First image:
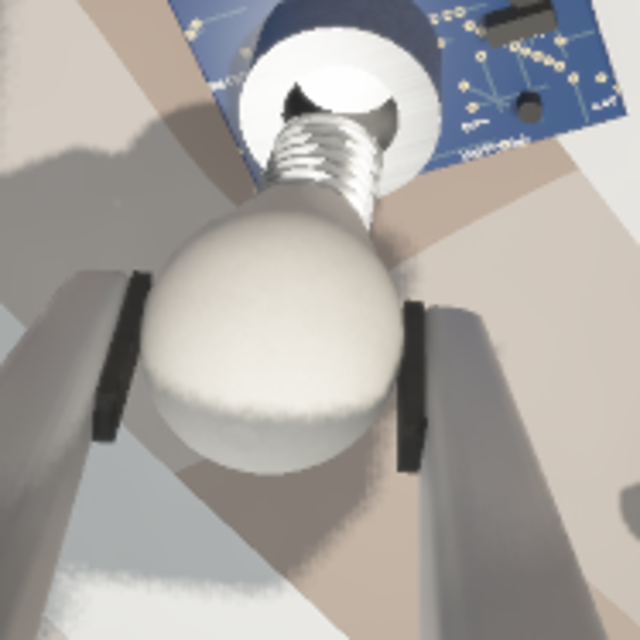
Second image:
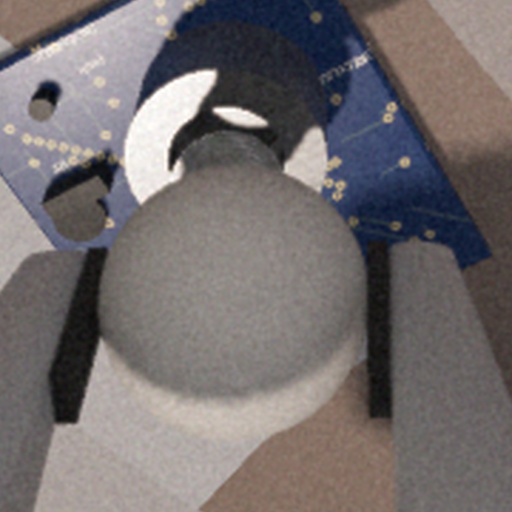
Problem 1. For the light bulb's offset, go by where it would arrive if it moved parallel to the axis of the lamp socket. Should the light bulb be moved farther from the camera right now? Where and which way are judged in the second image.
Yes
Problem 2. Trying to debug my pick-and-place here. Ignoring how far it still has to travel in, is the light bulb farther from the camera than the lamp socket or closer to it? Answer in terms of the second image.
Closer
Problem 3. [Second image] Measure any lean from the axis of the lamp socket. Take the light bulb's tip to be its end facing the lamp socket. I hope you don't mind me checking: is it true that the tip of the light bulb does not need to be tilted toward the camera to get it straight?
No
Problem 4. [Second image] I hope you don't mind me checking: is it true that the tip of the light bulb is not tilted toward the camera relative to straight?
Yes
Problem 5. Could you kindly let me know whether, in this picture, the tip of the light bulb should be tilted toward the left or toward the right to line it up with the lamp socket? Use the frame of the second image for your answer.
The tip should be tilted toward the right.
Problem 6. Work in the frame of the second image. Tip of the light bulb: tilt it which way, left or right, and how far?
4° to the right
